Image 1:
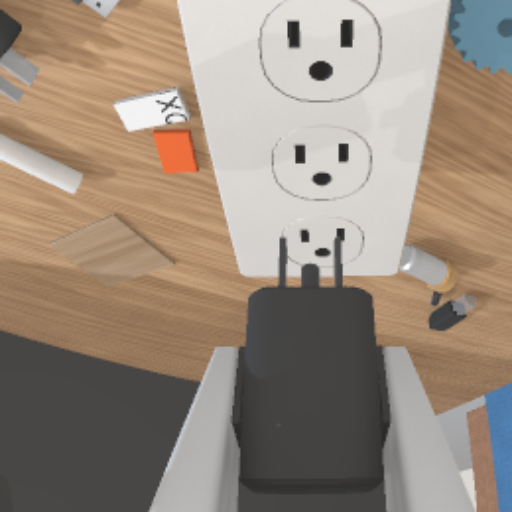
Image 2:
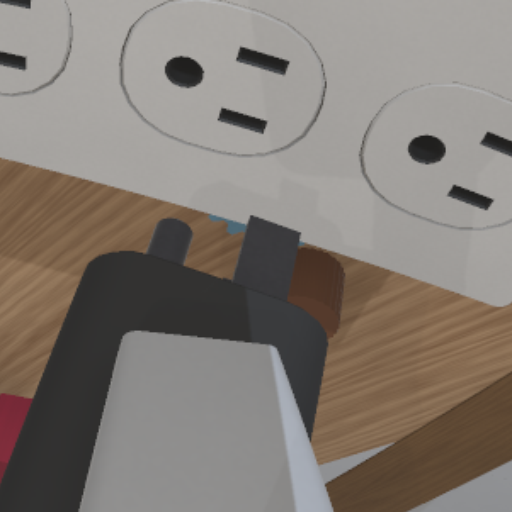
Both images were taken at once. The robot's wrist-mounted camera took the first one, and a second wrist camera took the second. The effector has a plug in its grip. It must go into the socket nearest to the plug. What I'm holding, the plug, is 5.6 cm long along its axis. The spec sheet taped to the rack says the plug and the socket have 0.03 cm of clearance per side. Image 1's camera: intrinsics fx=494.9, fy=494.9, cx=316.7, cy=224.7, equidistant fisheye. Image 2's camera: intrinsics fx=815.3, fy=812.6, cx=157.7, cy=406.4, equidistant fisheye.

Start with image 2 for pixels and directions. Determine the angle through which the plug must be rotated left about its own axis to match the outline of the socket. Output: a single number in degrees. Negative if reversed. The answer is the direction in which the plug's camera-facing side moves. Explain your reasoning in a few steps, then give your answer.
Across its tip, its midline runs from [157, 222] to [282, 265]
Matched to the socket, that would run from [157, 224] to [282, 264]
So it's rolled about 2° right
Answer: 2
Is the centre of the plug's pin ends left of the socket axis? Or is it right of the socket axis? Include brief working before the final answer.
Tip at [220, 243], socket at [220, 82]
Gap along the axis ≈ 36.0 mm
Pushed straight in, it lands at [260, 77]
Its miss has a component of 36.8 px right
Scale that way ≈ 6.49 px/mm
Offset = 36.8 / 6.49 = 5.7 mm
Answer: right
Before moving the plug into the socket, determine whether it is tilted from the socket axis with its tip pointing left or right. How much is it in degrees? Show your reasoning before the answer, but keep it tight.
Tip at [220, 243]
10 mm back along its center line: [202, 305]
If it were straight, that would be at [205, 306]
The difference has a component of 2.9 px left
At about 8.58 px/mm, that's 2.9 / 8.58 = 0.3 mm
Its tail end leans asin(0.3 / 10) = 2° that way, so its tip points right
Answer: right, 2 deg
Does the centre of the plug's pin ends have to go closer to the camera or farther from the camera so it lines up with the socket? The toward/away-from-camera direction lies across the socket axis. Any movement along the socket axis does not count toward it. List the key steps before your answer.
Image 2: tip at [220, 243], socket at [220, 82]
Image 1: tip at [310, 254], socket at [321, 165]
Let g be the gap along the axis, d the offset away from image 2's camera, and s the offset to the right in image 2
s ≈ 5.7 mm
In image 2 it looks 19.2 mm out along the axis: 0.61 g + 0.79 d - 0.03 s = 19.2
In image 1 it looks -3.2 mm across the axis (right is positive): 1.0 d - 0.03 s = -3.2
Solving: g = 35.7 mm, d = -3.0 mm
Answer: farther
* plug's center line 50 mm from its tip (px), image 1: [311, 461]
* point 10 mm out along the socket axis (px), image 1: [322, 190]
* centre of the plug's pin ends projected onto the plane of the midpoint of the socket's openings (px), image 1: [310, 152]
